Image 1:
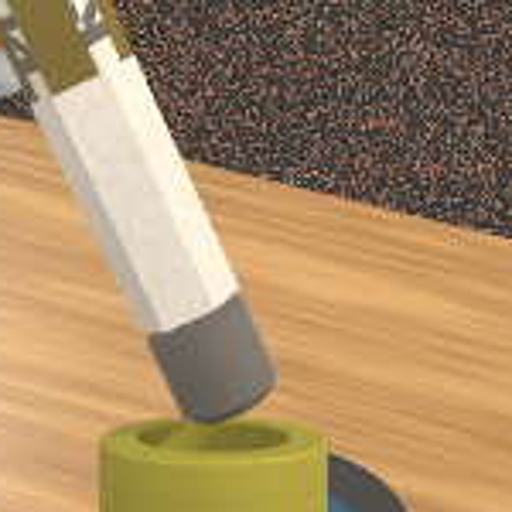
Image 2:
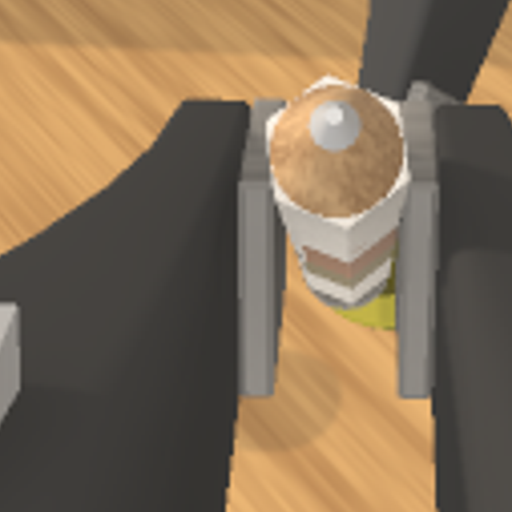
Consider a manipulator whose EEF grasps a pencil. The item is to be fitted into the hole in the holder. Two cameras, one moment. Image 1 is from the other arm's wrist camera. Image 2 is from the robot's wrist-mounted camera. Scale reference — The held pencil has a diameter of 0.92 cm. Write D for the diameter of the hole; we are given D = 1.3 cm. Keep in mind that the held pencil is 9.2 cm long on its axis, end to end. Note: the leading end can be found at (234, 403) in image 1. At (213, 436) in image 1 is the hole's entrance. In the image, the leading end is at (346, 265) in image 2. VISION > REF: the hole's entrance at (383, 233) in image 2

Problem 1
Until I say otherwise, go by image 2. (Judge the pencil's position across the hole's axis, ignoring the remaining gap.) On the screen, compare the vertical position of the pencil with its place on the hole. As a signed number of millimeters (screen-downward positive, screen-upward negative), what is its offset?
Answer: +4.2 mm
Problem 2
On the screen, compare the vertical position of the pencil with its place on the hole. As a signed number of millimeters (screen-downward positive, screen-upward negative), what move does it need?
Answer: -4.2 mm
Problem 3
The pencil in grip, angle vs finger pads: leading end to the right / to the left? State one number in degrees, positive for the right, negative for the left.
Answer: 0.0
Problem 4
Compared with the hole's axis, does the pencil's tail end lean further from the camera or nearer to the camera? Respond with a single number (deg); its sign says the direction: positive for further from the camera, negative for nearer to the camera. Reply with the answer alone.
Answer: -25.3
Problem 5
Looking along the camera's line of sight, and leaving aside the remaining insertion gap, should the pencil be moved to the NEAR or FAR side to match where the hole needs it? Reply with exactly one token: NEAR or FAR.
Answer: NEAR
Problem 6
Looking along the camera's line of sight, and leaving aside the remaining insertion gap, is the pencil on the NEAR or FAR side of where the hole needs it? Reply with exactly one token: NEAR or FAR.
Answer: FAR
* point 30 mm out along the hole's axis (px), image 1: (213, 62)
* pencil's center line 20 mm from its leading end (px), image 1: (134, 191)
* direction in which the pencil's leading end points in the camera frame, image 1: [0.40, 0.83, 0.38]
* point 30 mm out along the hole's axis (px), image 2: (242, 192)
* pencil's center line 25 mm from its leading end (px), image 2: (344, 242)
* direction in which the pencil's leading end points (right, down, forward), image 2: [-0.03, 0.25, 0.97]
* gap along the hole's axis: 0.20 cm
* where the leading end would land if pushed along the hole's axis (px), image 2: (354, 267)
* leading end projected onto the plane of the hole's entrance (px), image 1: (234, 426)
